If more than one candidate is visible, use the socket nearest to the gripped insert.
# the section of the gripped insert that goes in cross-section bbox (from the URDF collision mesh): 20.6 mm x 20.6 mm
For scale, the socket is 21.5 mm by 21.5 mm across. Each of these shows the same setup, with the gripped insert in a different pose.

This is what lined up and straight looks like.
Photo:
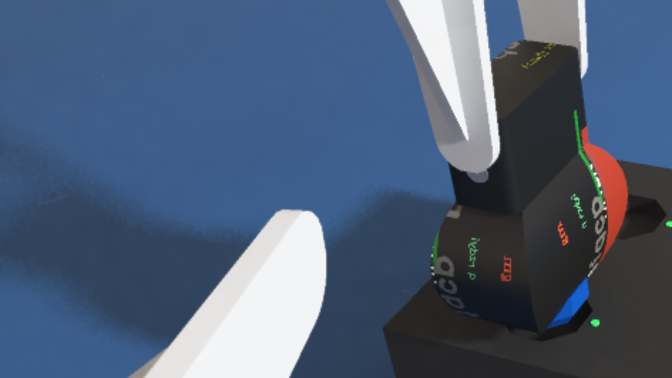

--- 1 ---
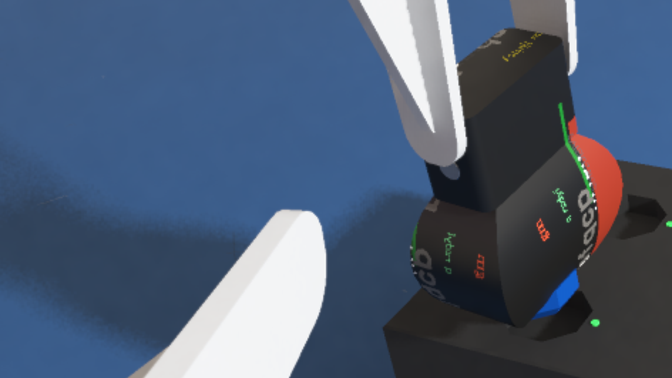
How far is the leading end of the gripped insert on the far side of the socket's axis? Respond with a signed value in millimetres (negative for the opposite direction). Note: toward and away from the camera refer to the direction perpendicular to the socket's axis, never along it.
-0.4
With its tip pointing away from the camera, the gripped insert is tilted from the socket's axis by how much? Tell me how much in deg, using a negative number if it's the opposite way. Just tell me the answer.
3

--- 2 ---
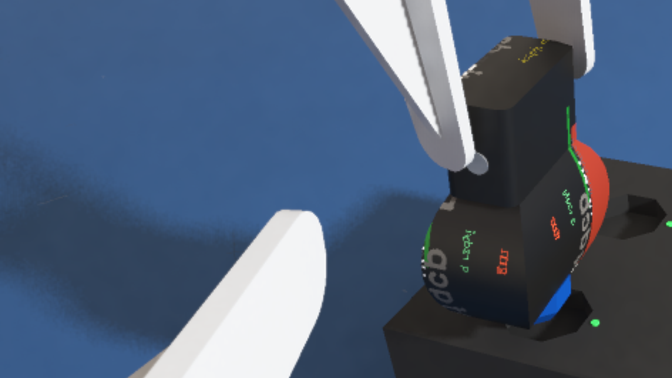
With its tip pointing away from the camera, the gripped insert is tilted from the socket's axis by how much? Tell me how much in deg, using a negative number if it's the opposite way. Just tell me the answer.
0

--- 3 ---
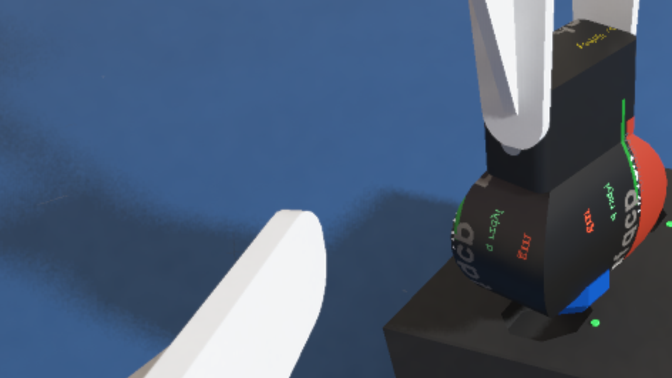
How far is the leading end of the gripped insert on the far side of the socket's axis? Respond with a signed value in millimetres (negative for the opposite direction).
-3.1

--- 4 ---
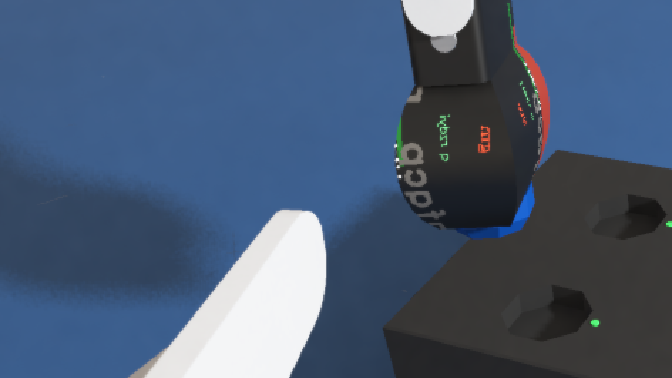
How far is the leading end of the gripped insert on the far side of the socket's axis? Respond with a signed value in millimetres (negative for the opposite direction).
7.2
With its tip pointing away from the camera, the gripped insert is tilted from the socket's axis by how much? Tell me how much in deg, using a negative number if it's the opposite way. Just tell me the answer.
-10

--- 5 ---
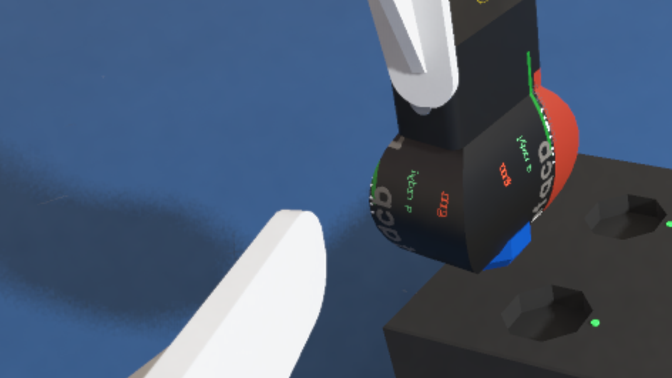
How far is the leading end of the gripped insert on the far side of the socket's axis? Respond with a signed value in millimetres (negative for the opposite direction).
9.5
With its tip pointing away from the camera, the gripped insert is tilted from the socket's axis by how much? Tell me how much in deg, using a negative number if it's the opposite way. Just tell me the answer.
2
